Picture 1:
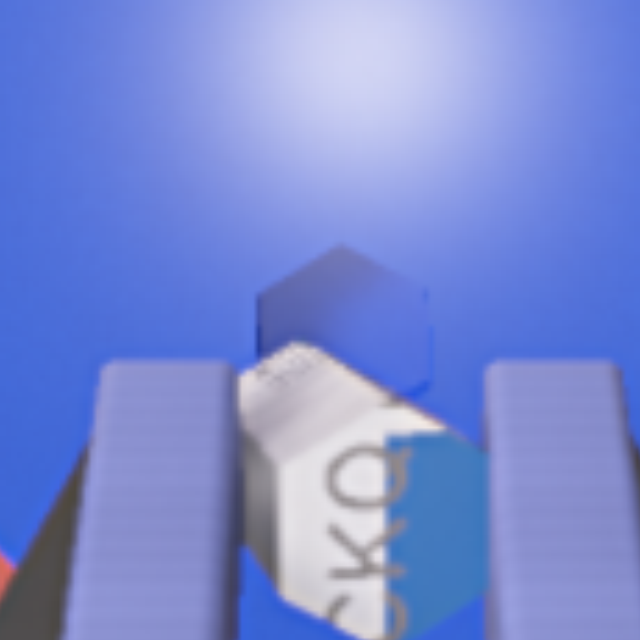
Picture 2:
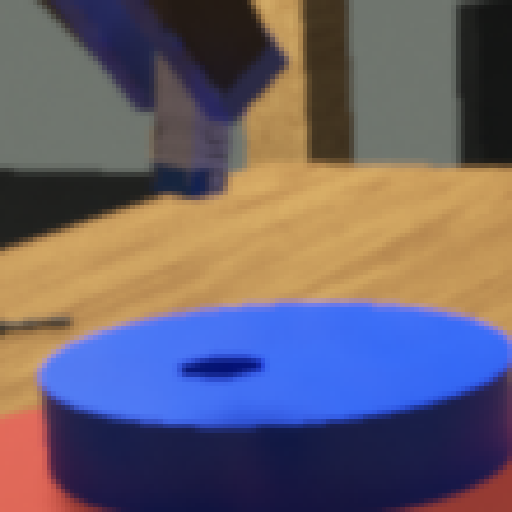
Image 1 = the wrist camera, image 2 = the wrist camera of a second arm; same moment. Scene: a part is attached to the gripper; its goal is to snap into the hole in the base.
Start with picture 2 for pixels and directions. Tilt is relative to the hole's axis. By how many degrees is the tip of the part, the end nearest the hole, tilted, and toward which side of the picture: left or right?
7° to the left
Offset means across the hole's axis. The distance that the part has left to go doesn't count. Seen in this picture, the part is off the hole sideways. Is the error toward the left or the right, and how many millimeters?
Toward the left, 3.7 mm
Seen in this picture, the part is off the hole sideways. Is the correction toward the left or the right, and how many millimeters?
Toward the right, 3.7 mm
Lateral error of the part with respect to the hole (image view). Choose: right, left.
Left
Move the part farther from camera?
No
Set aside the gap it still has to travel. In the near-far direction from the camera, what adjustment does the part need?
Move it nearer the camera.
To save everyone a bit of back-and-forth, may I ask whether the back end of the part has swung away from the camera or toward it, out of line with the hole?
Toward
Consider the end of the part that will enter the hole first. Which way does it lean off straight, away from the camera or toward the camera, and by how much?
Away from the camera, 10°
